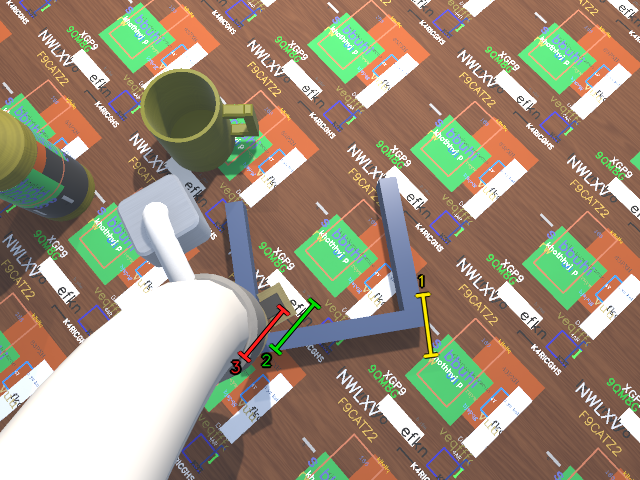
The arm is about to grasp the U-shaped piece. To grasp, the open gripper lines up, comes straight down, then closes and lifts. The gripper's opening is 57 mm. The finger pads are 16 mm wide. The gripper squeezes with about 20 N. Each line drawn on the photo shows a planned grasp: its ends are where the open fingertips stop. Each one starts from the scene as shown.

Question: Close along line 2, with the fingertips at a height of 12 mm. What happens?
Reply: A finger hits the U-shaped piece on the way in.

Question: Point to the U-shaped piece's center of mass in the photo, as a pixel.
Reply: (326, 285)

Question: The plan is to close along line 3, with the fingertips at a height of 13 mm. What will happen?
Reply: It's held firmly, and lifts cleanly.
